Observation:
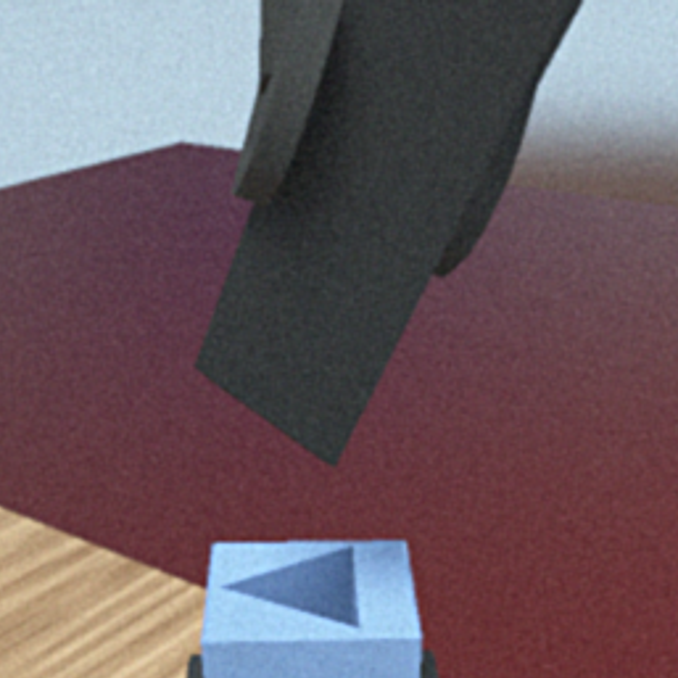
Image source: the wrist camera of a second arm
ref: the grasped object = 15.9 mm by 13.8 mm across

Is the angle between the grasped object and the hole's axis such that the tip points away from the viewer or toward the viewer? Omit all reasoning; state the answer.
Away
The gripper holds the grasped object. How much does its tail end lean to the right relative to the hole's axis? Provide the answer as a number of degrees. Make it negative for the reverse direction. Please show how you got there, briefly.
Tip at (286,407)
30 mm back along its center line: (425,94)
If it were straight, that would be at (275,42)
The difference has a component of 145.8 px to the right
At about 13.11 px/mm, that's 145.8 / 13.11 = 11.1 mm
Its tail end leans asin(11.1 / 30) = 22° that way, so its tip points to the left
Answer: 22
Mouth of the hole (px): (310,585)
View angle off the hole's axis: 58 degrees
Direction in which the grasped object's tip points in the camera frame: [-0.39, 0.65, 0.65]
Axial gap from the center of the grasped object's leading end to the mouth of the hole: 20.0 mm
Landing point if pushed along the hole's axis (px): (292,590)
